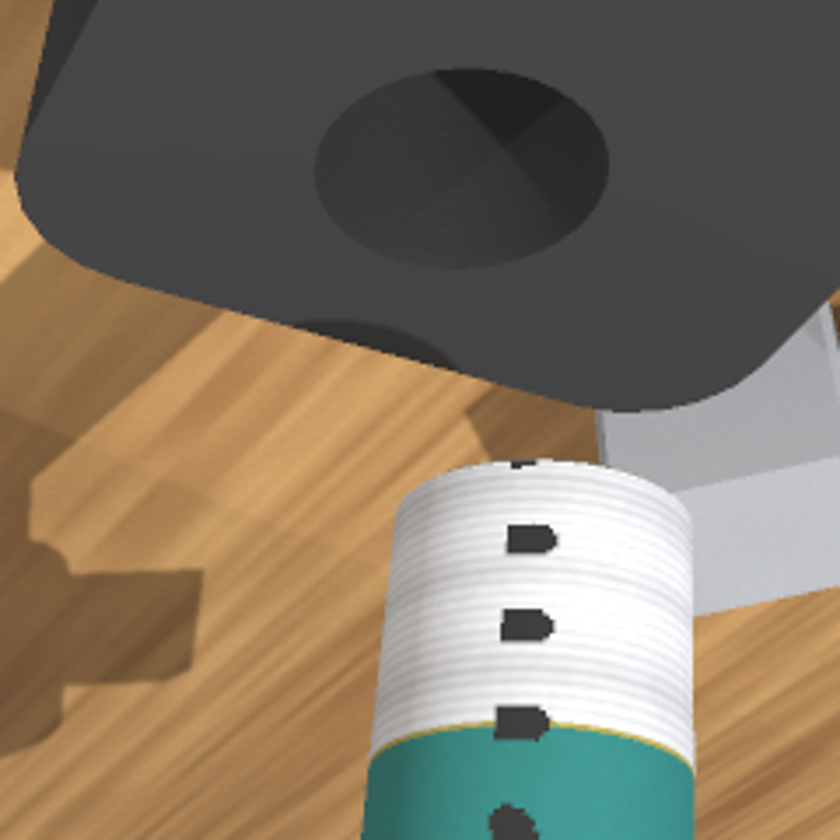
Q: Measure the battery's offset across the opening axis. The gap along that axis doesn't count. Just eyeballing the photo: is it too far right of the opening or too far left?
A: It's too far right.
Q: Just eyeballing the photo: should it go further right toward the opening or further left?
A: It should go further left.
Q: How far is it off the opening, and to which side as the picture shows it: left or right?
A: 4.1 mm to the right
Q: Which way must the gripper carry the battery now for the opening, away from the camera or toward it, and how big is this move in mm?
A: Toward the camera, 8.7 mm.
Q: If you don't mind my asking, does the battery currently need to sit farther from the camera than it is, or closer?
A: closer
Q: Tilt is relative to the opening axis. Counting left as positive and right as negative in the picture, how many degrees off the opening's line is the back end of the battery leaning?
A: 6°
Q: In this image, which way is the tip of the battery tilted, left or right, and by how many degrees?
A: Right, 6 degrees
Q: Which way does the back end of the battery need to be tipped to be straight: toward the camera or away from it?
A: The back end needs to be tipped toward the camera.
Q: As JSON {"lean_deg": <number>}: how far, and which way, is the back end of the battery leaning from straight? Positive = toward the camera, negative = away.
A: {"lean_deg": -8}
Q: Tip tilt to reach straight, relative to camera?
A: 8° away from the camera.
